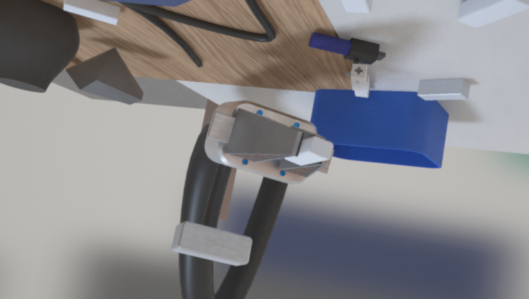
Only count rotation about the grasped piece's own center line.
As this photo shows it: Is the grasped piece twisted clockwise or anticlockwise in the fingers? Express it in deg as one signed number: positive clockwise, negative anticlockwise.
5
